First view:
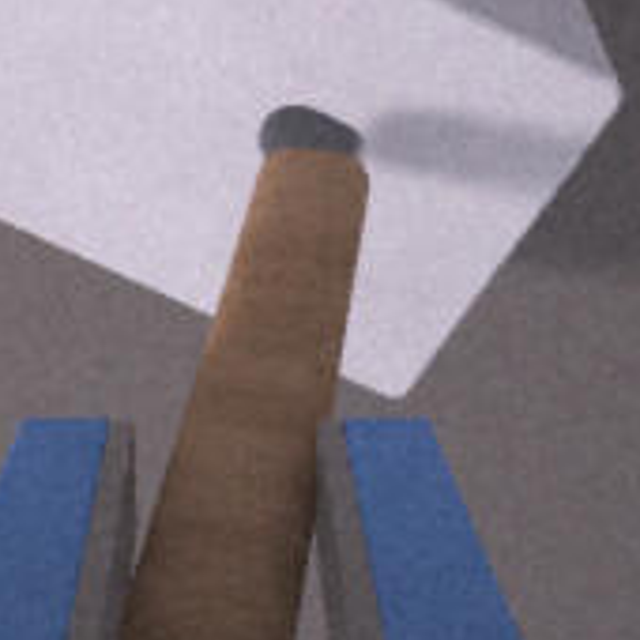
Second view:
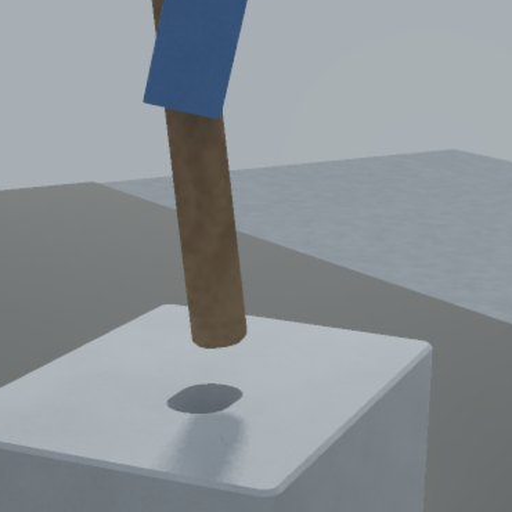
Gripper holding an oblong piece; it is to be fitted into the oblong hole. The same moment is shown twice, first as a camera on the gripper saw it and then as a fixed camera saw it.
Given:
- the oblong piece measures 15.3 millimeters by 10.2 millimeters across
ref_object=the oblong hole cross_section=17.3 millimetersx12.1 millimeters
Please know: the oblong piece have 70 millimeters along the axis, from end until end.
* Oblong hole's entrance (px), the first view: [313, 148]
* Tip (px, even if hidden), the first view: [315, 174]
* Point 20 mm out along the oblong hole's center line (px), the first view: [300, 219]
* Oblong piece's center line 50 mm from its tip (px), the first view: [242, 482]
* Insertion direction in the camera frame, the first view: [0.16, -0.45, 0.88]
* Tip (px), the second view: [220, 339]
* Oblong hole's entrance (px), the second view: [205, 398]
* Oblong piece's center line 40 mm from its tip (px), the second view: [196, 129]
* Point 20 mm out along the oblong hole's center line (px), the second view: [207, 297]
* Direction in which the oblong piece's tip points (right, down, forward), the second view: [0.09, 0.99, 0.14]
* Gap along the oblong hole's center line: 12.2 mm
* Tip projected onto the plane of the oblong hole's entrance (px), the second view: [218, 400]
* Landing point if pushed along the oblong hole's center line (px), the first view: [322, 133]
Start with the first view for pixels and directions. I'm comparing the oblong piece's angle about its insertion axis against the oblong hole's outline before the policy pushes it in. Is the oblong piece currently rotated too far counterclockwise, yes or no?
Yes.
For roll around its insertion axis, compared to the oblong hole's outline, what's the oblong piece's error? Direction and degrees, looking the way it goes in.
Counterclockwise 25°
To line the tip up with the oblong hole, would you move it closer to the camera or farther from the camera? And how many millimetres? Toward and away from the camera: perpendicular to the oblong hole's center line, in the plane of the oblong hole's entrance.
Farther, 2.7 mm
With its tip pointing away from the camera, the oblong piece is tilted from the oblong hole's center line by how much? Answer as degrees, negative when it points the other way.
-8
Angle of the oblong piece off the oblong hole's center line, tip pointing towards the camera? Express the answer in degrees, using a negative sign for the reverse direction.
8
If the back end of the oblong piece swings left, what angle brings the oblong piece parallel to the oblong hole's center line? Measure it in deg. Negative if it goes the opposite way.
-2
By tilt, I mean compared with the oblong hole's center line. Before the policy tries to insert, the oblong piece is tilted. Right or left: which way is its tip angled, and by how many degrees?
Right, 2 degrees
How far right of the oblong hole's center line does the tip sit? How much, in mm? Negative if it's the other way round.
1.0
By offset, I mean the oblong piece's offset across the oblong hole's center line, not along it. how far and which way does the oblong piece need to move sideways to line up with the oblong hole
1.0 mm left
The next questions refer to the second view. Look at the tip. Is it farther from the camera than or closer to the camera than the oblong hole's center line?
Closer
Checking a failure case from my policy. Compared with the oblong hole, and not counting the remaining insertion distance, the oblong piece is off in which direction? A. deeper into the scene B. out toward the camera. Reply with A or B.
B
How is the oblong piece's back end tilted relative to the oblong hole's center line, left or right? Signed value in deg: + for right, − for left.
-8
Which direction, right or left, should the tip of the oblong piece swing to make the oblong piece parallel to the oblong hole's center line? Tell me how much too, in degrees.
Left, 8°
